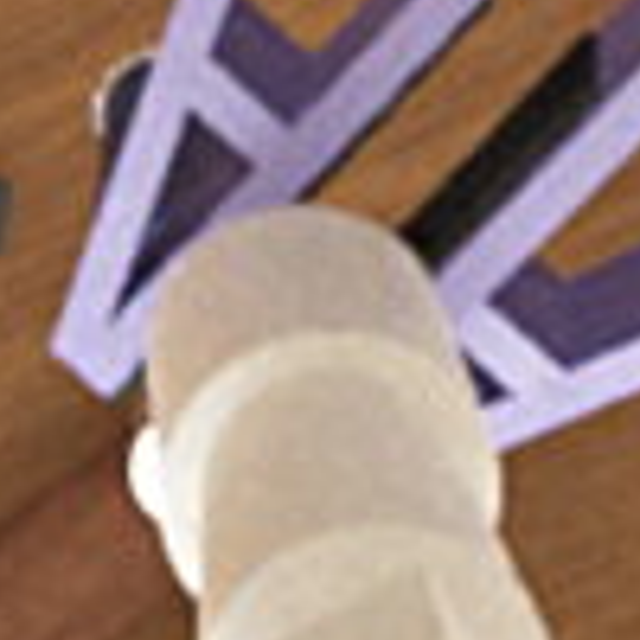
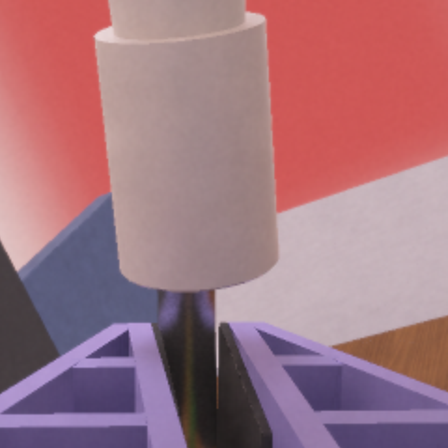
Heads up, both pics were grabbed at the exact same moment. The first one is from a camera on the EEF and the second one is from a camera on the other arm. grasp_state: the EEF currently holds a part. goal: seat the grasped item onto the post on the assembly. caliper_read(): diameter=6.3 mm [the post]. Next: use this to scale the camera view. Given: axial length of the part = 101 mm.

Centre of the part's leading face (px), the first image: (296, 351)
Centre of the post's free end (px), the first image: (195, 469)
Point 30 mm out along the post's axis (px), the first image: (210, 628)
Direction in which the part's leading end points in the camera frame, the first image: [-0.01, -0.35, 0.94]
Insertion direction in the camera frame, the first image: [0.01, -0.28, 0.96]
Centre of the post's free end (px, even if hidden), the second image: (185, 251)
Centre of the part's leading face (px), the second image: (199, 262)
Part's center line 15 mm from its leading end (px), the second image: (186, 114)
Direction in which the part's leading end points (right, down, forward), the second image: [0.12, 0.93, 0.34]
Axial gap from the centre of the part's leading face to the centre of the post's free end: 2.2 mm
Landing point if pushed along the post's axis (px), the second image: (199, 283)
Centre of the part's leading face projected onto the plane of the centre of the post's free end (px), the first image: (294, 342)

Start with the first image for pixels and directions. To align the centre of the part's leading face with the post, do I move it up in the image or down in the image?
Down

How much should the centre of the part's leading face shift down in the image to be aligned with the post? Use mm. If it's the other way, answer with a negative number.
6.8

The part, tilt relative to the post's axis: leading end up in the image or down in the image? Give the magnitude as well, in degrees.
4° up

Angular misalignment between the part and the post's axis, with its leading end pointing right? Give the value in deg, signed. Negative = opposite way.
-1

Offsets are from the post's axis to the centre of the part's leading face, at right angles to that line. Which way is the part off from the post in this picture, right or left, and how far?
Right, 5.1 mm
